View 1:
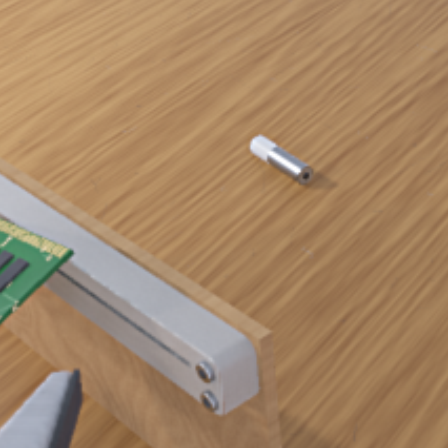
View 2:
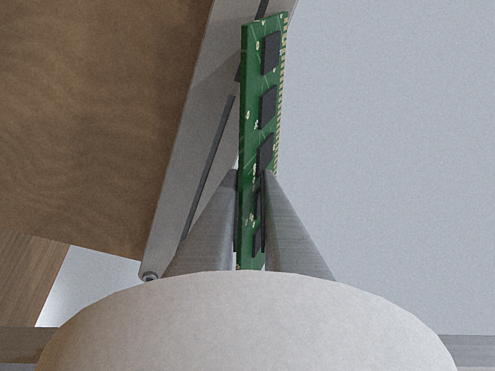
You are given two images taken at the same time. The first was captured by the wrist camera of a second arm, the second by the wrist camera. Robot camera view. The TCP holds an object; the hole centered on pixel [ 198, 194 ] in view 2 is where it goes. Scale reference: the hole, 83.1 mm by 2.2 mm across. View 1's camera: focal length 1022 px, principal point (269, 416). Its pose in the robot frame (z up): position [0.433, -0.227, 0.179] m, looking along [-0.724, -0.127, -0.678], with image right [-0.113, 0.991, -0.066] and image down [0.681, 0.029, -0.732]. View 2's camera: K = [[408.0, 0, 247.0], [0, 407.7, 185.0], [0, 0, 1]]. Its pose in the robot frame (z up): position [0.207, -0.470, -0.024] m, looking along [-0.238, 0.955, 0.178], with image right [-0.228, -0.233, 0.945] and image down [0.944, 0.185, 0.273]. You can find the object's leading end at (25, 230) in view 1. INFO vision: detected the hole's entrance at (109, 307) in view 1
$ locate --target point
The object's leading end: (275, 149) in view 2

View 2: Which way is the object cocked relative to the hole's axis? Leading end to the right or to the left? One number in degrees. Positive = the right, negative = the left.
+20
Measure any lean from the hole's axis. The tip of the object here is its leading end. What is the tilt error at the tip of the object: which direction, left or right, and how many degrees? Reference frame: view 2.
Right, 20°
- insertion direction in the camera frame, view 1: [0.74, -0.49, 0.46]
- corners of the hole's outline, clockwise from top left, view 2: (227, 97), (234, 100), (176, 266), (171, 264)
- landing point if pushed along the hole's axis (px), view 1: (44, 221)
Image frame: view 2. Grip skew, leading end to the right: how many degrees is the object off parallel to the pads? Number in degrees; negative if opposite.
+19
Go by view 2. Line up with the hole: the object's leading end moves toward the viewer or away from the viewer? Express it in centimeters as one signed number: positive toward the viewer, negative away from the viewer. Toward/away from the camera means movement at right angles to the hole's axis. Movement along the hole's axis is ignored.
-2.6
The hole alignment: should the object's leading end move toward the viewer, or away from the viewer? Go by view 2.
away
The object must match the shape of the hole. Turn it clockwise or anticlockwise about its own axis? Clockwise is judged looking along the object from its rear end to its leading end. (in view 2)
clockwise
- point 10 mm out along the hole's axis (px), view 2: (195, 211)
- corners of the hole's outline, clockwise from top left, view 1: (41, 255), (187, 360), (187, 366), (42, 261)
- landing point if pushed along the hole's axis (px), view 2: (275, 138)
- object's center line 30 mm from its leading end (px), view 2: (243, 191)
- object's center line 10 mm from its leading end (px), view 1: (3, 251)
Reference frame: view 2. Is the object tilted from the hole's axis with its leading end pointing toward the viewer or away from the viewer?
away
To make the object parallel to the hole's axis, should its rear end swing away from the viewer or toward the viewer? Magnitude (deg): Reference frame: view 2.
away, 6°
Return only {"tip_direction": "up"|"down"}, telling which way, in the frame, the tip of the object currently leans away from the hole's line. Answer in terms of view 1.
{"tip_direction": "up"}
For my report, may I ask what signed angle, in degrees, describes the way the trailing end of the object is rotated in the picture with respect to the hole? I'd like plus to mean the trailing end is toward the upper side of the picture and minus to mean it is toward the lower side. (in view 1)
-16°
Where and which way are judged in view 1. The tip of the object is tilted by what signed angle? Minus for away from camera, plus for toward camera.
+13°
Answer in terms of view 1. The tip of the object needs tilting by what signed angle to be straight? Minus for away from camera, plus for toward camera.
-13°
